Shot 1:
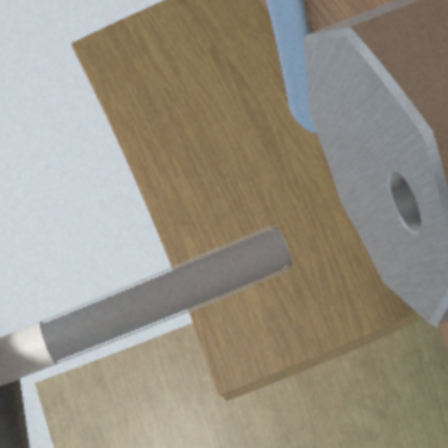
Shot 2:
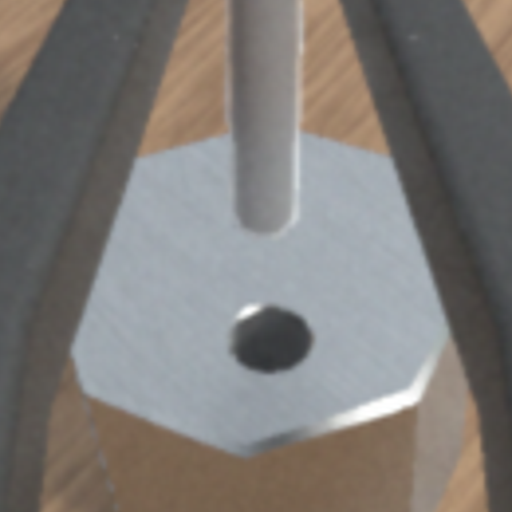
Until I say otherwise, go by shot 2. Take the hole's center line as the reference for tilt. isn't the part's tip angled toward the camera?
no
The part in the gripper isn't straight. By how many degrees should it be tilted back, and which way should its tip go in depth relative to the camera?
4°, tip toward the camera
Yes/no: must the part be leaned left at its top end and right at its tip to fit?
yes
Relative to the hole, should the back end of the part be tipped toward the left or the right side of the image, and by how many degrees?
Toward the left side, 3 degrees
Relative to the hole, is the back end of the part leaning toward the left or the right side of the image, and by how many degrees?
Toward the right side, 3 degrees
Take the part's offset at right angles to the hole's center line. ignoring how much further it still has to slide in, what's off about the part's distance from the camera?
it's too far
